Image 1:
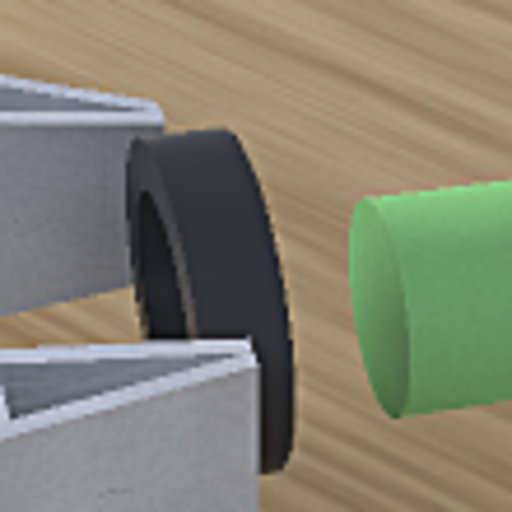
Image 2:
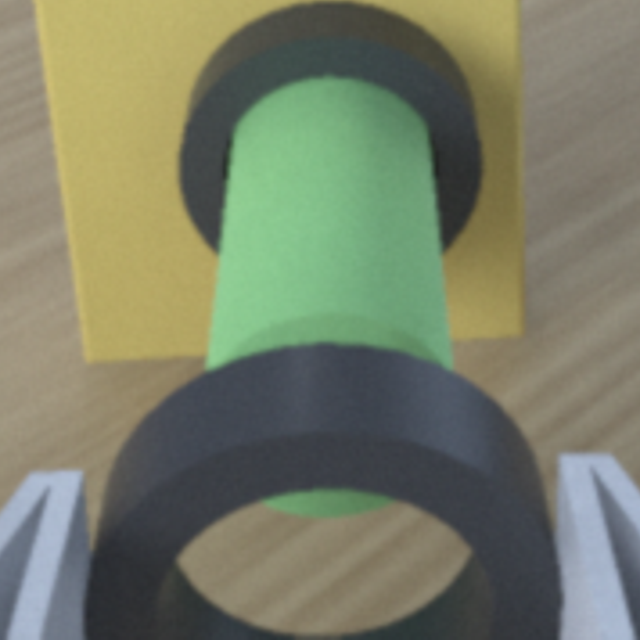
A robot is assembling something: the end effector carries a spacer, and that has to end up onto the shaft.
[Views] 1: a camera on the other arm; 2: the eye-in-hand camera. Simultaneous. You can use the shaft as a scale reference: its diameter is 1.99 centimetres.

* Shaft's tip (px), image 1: [378, 309]
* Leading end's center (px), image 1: [251, 302]
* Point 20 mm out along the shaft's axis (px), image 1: [161, 340]
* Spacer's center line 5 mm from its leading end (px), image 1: [195, 310]
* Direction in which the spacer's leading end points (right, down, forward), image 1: [0.94, -0.19, 0.28]
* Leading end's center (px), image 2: [324, 519]
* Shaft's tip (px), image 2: [330, 418]
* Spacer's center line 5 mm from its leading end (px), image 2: [325, 583]
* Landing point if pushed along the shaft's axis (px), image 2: [326, 390]
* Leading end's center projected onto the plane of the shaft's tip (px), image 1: [378, 284]
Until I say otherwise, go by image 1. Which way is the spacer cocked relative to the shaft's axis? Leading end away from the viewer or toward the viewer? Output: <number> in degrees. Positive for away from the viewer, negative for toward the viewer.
0.5
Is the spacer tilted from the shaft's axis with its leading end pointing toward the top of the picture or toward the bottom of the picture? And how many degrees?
0.4° up
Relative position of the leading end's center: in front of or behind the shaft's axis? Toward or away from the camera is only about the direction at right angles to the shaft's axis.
In front
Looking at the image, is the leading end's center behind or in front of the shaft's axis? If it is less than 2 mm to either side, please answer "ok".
ok
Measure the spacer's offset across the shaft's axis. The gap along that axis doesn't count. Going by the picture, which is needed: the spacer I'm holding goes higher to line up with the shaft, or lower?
lower
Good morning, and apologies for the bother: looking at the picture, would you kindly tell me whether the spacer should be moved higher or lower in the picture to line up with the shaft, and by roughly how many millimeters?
Lower, by 2.2 mm
